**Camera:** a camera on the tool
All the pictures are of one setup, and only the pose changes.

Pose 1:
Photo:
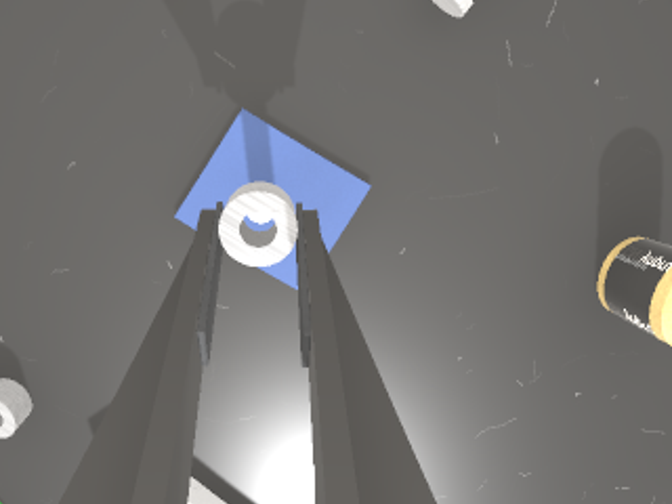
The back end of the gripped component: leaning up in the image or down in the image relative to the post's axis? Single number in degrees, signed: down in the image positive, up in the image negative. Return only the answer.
0
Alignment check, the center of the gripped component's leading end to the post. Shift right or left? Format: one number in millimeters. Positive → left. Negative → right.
0

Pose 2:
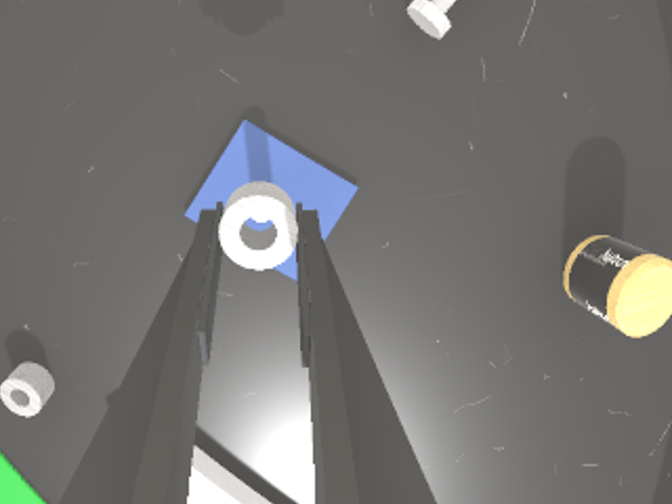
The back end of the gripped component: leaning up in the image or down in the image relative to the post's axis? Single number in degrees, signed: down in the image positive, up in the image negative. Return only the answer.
2
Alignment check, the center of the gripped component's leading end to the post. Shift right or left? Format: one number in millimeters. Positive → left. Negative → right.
0

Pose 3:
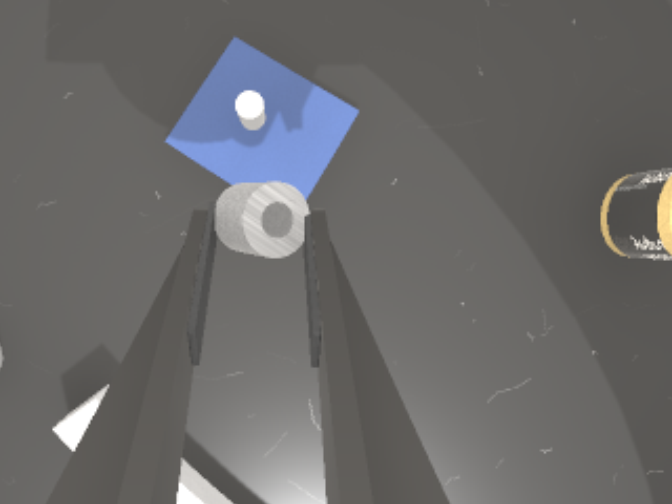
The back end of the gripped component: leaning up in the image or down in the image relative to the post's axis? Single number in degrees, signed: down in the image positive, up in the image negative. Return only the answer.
1
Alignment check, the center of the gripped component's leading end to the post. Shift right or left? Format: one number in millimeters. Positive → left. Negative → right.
-1

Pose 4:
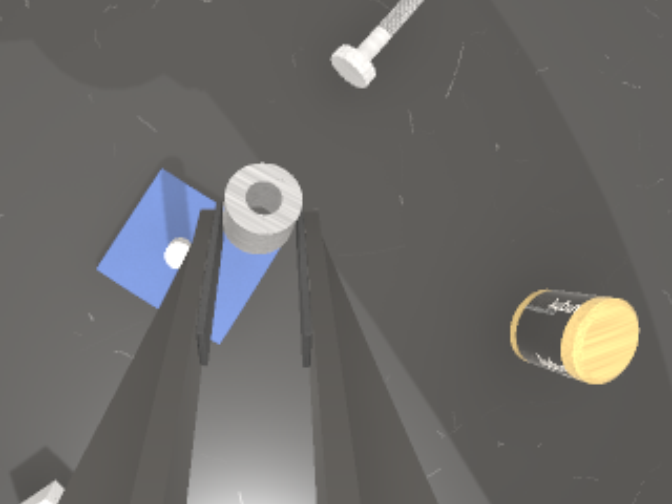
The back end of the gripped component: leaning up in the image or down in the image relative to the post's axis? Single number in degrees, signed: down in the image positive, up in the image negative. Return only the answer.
-21
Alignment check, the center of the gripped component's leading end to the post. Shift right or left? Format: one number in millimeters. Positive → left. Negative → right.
18
